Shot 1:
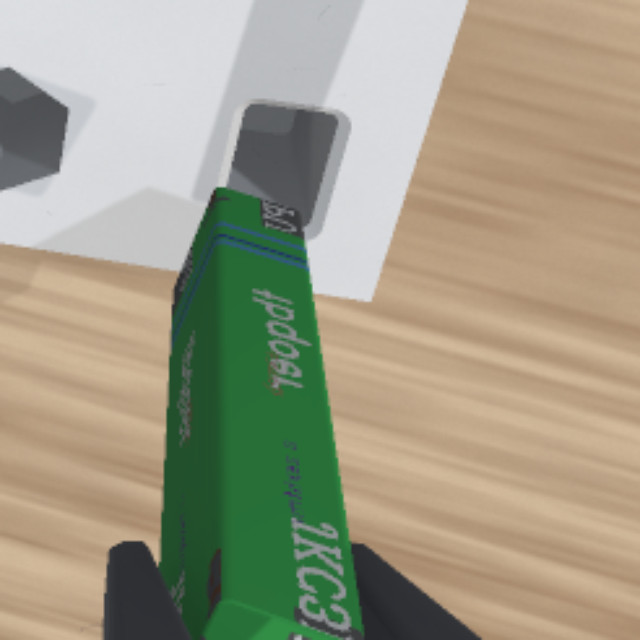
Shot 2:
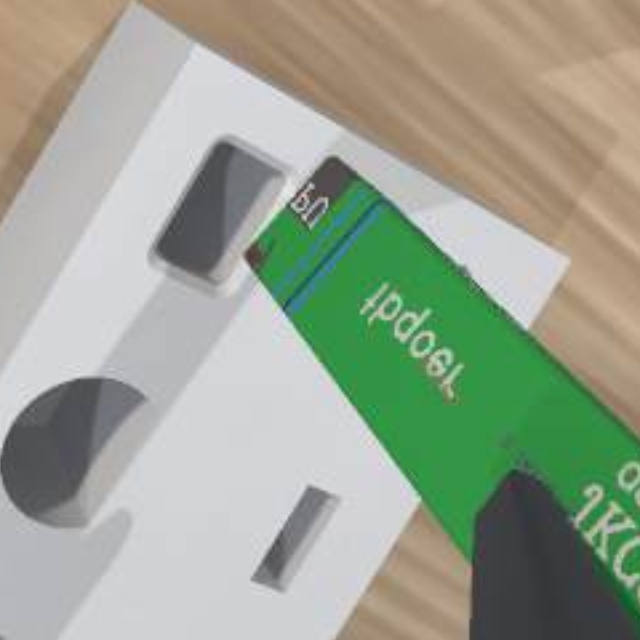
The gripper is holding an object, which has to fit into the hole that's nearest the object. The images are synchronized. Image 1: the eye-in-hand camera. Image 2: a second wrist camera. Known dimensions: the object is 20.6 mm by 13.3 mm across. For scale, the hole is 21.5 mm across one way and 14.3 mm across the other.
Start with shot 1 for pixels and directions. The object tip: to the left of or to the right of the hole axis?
left
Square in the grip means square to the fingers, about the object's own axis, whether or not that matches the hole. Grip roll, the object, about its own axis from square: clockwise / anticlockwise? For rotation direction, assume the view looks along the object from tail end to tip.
clockwise
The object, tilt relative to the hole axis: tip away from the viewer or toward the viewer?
away
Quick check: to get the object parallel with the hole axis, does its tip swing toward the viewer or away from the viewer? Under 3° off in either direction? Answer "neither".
toward
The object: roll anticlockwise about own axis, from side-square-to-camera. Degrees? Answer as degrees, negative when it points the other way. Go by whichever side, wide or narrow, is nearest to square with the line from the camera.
-22
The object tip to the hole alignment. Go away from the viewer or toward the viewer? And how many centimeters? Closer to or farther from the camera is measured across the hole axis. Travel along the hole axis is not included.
toward, 0.51 cm
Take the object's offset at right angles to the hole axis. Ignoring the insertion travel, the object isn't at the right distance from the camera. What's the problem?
It's too far from the camera.
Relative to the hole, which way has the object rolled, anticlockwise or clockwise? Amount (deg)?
clockwise, 9°
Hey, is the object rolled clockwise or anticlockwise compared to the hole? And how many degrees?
clockwise, 9°
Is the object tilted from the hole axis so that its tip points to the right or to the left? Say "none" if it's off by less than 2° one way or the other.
none
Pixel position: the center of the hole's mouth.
(278, 172)
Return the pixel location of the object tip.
(235, 254)
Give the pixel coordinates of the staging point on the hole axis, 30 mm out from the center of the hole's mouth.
(297, 279)
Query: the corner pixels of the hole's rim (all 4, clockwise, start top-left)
(247, 106), (342, 119), (309, 234), (219, 221)
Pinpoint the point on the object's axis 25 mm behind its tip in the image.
(239, 340)
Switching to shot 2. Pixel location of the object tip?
(314, 226)
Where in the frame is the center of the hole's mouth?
(224, 218)
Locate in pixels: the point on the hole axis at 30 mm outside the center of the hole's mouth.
(297, 292)
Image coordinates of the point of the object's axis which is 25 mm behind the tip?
(388, 310)
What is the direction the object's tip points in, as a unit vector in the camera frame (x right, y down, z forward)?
[-0.30, -0.36, 0.88]
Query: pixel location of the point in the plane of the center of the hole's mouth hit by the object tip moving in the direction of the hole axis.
(278, 195)
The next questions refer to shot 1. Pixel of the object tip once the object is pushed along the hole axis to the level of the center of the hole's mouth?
(230, 204)
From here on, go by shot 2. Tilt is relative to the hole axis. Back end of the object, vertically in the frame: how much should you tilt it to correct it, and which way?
6°, up
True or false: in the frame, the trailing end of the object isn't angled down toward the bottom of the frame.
False
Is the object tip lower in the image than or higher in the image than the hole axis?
higher
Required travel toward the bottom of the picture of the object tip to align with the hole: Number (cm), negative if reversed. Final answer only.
0.29
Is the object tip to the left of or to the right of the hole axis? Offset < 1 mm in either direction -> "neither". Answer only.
right
